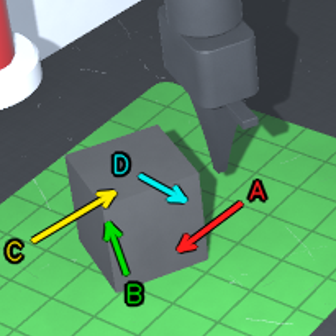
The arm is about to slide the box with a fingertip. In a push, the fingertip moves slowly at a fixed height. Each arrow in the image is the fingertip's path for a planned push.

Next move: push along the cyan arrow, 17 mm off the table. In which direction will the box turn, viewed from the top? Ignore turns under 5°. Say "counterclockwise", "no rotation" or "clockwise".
clockwise
